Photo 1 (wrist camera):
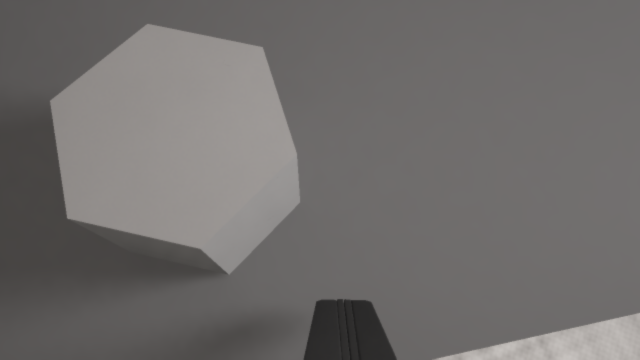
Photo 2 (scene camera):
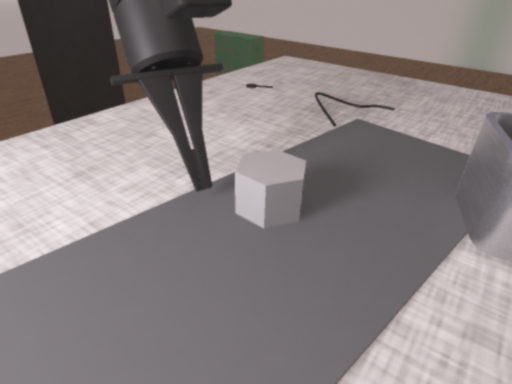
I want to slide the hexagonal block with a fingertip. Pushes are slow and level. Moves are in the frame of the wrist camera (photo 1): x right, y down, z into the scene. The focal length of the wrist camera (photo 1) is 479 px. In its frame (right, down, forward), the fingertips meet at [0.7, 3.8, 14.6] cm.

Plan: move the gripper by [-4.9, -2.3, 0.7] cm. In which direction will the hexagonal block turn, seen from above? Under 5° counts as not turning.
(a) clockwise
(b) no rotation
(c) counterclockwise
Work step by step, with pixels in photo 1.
The push goes from [343, 305] to [189, 226].
In photo 1, it goes mostly left.
The center of mass is at [191, 158]. Projected to the push's height, it's at [199, 170].
The push's line passes below the center of mass.
Pushing left, below the center of mass, turns it clockwise.
Answer: a

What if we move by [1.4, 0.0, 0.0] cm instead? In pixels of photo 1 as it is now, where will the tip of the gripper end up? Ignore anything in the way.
[390, 305]

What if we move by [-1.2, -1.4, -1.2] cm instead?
[301, 265]
